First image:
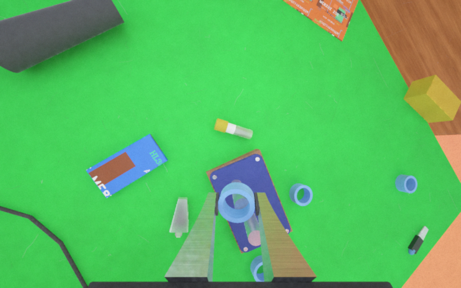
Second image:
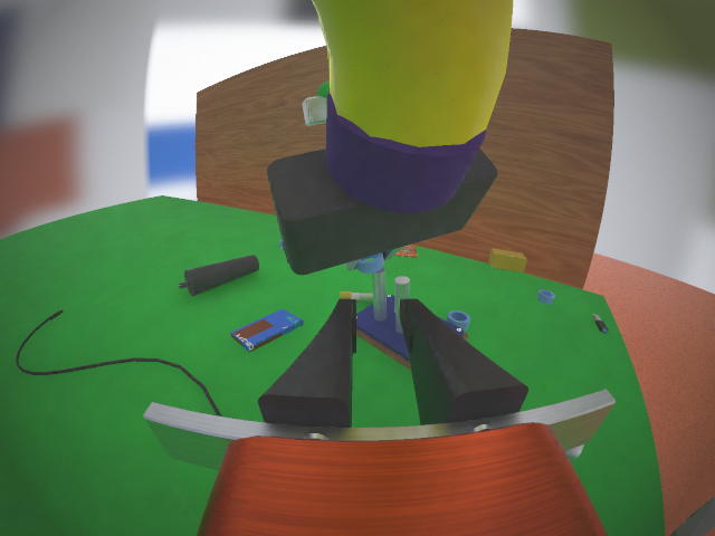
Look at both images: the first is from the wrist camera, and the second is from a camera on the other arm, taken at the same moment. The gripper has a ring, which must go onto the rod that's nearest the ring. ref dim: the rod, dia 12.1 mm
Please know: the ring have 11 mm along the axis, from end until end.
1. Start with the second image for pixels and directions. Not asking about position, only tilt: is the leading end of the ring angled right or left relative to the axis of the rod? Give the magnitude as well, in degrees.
6° right
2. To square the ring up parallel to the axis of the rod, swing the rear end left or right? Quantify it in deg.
6° right
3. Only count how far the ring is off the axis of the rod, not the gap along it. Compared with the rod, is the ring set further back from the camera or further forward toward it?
Further back
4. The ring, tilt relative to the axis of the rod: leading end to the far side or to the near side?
Far side
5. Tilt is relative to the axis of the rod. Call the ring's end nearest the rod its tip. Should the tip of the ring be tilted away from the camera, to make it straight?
No
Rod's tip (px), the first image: (242, 206)
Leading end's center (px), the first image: (237, 197)
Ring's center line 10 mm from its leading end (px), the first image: (236, 205)
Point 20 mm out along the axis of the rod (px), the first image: (246, 219)
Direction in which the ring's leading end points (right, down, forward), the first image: [0.10, -0.19, 0.98]
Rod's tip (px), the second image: (378, 269)
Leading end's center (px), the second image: (370, 264)
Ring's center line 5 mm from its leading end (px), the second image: (369, 260)
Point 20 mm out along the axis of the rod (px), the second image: (376, 248)
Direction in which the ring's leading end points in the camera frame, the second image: [0.18, 0.76, 0.62]
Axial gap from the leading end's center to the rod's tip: 3 mm
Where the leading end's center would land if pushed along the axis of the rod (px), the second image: (370, 267)
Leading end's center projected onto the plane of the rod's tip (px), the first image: (236, 196)
